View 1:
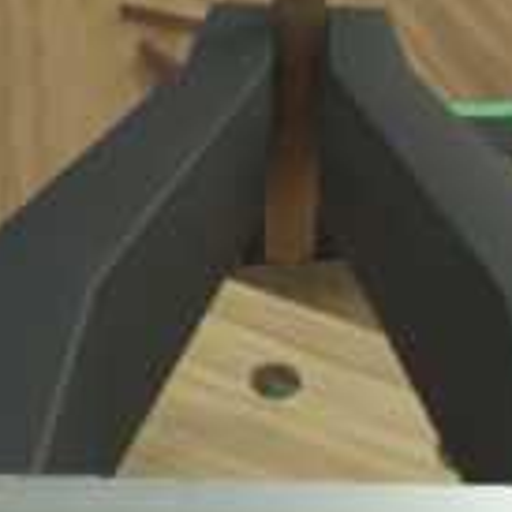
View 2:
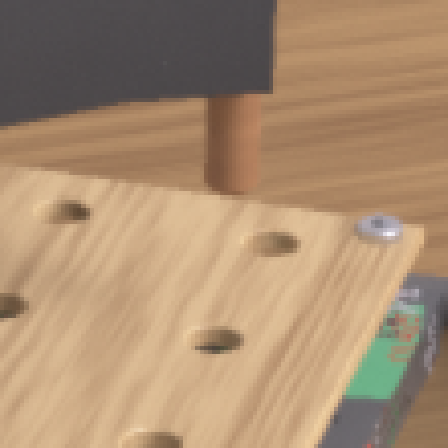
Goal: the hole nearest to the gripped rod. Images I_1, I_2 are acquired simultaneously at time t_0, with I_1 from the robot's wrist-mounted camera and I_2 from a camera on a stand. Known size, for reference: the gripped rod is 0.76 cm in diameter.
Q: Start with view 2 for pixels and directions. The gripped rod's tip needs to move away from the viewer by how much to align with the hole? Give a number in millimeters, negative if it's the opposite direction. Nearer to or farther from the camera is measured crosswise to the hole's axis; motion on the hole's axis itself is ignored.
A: -0.4
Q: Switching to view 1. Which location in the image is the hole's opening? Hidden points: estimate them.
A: (275, 380)
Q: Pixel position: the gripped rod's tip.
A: (288, 255)
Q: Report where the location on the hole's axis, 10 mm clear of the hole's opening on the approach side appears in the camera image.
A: (280, 331)
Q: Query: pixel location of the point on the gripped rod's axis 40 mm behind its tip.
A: (298, 24)
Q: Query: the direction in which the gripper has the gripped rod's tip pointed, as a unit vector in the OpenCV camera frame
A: [-0.05, 0.91, 0.40]
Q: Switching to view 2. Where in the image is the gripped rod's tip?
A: (230, 189)
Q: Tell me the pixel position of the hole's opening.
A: (213, 338)
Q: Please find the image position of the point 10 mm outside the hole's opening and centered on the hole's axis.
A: (216, 276)
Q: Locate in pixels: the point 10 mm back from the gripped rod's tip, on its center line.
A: (232, 122)
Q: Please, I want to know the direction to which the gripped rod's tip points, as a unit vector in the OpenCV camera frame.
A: [-0.02, 0.88, 0.48]
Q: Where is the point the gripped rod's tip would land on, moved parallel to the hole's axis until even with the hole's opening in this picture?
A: (224, 338)
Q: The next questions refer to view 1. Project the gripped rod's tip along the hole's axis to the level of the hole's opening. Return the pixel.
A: (274, 373)
